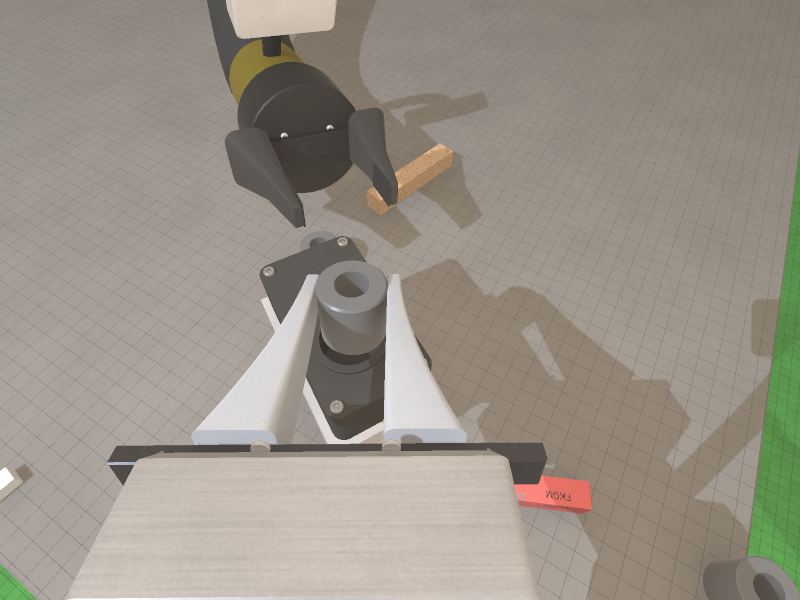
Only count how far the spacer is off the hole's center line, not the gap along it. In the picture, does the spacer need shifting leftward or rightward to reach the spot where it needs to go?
It needs shifting leftward.

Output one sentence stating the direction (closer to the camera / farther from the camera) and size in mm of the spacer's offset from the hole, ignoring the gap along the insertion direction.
The spacer is 3.7 mm closer to the camera.

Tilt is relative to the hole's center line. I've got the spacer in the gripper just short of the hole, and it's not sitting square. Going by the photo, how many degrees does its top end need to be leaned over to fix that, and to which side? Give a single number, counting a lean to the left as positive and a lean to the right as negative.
3°

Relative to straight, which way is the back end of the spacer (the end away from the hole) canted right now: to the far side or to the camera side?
Far side

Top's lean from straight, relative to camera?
7° away from the camera.

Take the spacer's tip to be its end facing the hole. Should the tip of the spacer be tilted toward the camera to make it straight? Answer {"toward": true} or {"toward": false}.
{"toward": false}
